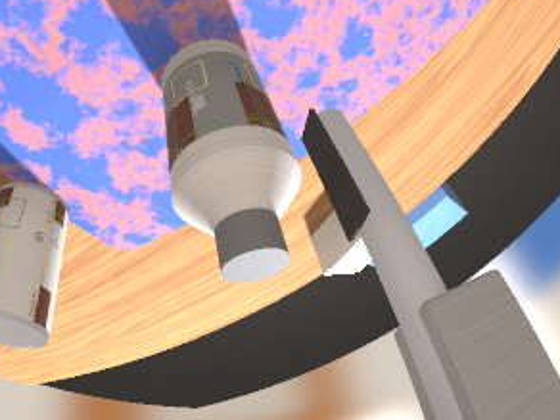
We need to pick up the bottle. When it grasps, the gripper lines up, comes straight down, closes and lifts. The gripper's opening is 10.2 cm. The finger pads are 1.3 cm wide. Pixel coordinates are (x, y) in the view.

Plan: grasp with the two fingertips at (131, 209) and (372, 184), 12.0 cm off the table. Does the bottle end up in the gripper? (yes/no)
no
